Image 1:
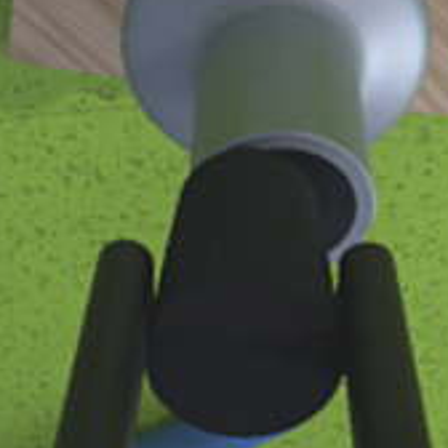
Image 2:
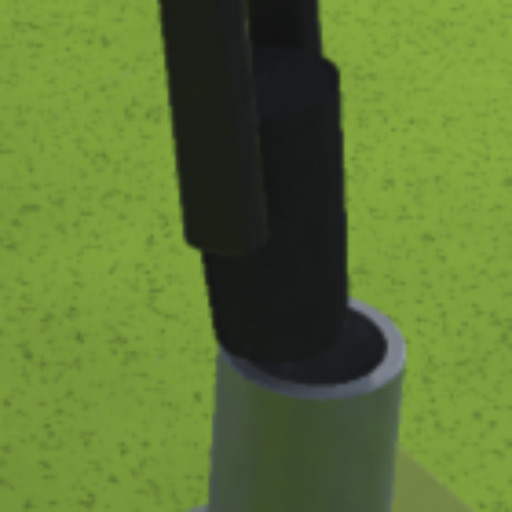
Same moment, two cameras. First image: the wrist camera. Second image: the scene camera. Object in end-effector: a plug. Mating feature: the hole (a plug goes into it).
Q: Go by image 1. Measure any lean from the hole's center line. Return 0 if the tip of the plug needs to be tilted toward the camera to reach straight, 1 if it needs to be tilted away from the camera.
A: 0

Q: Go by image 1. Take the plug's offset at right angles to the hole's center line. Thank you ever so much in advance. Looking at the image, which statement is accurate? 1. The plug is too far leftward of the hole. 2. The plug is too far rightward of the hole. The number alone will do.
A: 1

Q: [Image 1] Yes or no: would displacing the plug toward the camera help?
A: No
